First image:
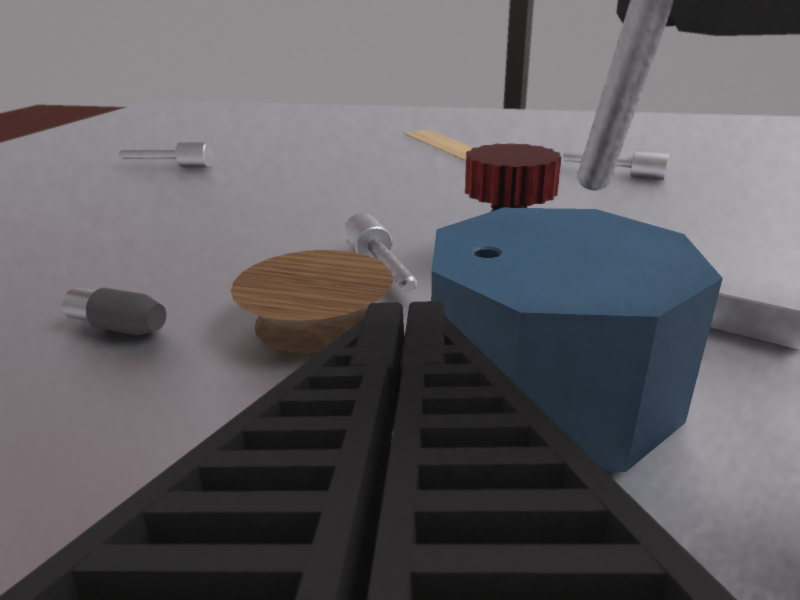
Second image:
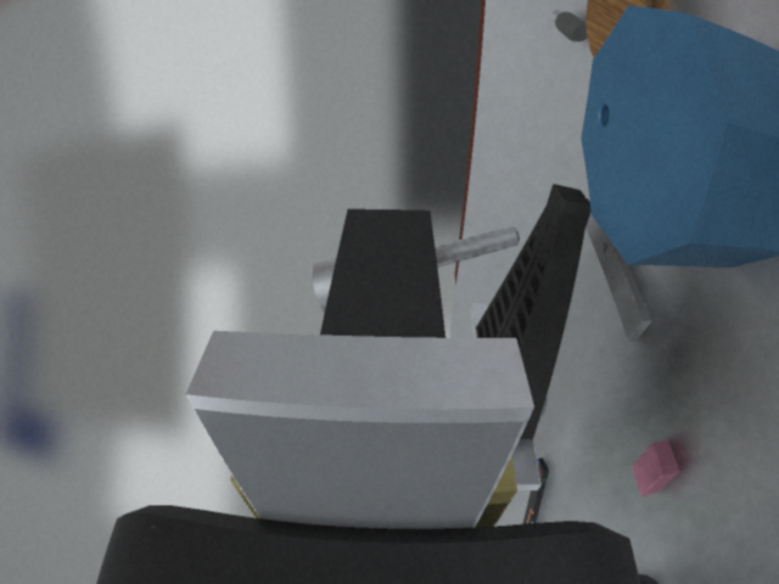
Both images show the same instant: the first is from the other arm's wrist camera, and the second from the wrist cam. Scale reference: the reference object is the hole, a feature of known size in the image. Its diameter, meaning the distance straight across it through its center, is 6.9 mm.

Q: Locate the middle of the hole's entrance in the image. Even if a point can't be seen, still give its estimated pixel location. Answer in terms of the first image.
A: [486, 251]
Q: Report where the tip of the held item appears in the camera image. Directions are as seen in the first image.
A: [591, 184]
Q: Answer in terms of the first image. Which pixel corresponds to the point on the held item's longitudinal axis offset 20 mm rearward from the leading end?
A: [625, 82]
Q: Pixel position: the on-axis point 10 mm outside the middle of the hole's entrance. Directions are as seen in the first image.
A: [488, 216]
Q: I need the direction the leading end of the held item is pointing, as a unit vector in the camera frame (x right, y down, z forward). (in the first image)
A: [-0.07, 0.73, 0.68]
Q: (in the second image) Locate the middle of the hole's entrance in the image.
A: [603, 115]
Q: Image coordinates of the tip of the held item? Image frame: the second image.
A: [517, 234]
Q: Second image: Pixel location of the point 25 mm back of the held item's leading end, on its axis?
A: [438, 256]
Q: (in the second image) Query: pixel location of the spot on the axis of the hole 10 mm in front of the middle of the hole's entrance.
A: [575, 111]
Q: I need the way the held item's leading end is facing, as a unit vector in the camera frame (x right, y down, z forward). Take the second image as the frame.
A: [0.96, -0.27, -0.09]
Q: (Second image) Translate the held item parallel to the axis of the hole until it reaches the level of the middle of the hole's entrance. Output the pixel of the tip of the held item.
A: [602, 237]
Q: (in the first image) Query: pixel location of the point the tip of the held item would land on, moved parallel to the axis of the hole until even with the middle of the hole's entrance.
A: [573, 318]
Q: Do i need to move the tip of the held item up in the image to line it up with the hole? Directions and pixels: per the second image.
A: Yes
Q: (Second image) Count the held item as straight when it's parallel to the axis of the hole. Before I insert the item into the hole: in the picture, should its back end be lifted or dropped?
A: Lifted
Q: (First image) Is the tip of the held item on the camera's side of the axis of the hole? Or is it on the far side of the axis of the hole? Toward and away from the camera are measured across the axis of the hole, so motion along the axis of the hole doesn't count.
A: Camera's side
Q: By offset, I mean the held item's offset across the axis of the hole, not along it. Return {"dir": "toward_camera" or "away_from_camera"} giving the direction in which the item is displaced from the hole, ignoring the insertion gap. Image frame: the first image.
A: {"dir": "toward_camera"}
